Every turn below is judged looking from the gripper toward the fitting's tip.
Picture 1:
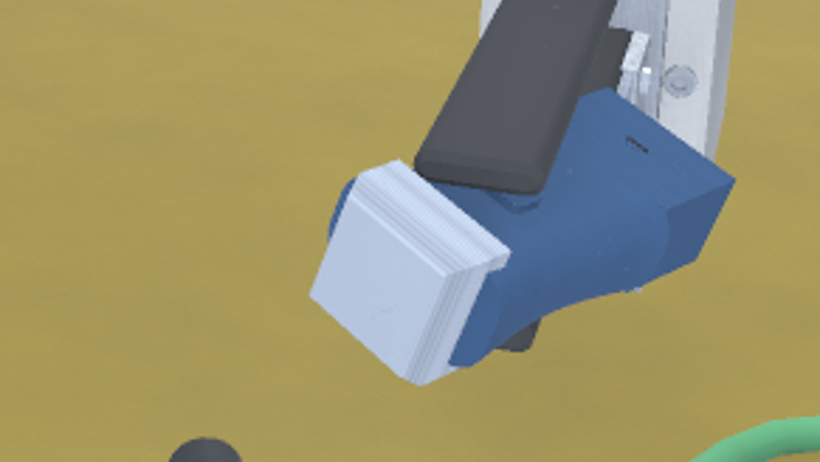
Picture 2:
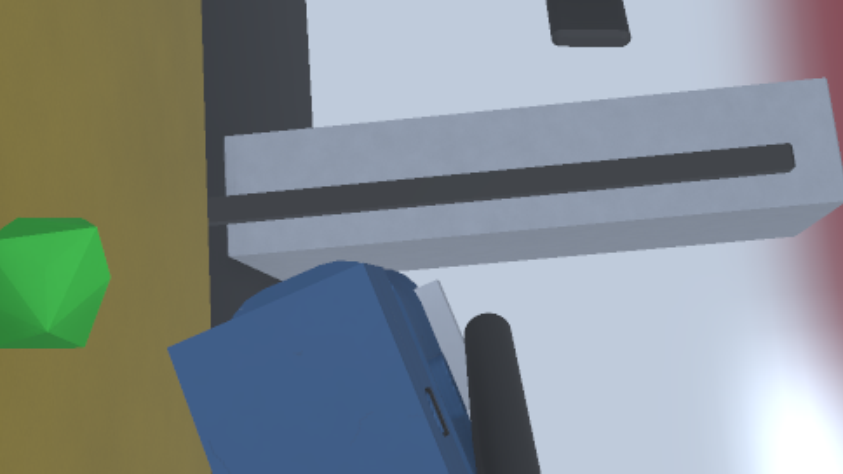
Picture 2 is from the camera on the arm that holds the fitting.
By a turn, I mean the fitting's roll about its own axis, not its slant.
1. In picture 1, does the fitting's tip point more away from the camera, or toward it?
toward
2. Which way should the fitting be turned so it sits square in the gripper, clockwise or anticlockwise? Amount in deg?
clockwise, 18°
